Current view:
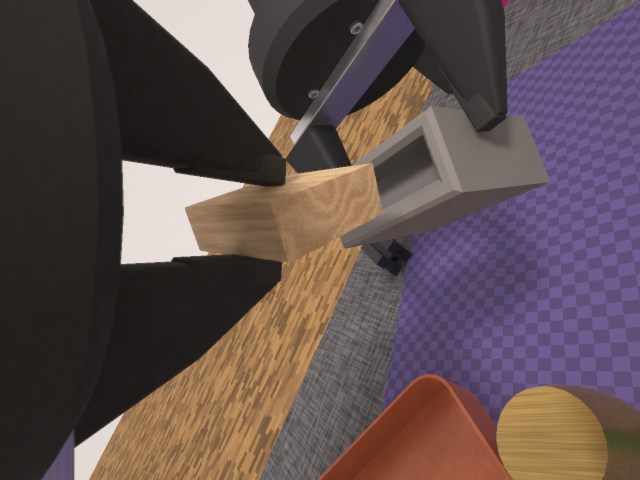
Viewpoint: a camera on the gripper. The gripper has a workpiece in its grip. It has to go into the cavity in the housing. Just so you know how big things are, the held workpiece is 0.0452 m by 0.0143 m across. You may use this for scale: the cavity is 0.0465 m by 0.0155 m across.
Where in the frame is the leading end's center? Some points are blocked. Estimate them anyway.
[323, 192]
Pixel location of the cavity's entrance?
[377, 187]
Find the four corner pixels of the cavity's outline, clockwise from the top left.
[334, 192], [418, 134], [435, 179], [346, 228]
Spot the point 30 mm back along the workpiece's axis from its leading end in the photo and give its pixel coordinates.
[247, 224]
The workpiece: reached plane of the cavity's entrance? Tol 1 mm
no
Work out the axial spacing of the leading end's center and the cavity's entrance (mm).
25.3 mm
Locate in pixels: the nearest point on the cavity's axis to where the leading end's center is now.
[322, 191]
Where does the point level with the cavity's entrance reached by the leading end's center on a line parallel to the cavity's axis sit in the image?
[378, 187]
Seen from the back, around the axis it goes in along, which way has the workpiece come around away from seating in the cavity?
Clockwise
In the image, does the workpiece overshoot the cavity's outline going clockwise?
Yes.
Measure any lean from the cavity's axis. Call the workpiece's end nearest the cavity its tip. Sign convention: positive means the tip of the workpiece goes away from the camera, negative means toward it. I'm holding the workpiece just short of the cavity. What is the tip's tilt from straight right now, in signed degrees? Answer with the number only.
5
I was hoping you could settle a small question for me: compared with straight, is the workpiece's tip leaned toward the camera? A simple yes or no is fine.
No
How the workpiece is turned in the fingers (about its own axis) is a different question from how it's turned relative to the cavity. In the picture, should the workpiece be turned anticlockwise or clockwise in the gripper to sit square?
clockwise
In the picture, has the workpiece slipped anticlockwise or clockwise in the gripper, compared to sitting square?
anticlockwise
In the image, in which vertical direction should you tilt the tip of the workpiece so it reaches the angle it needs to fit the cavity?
Down
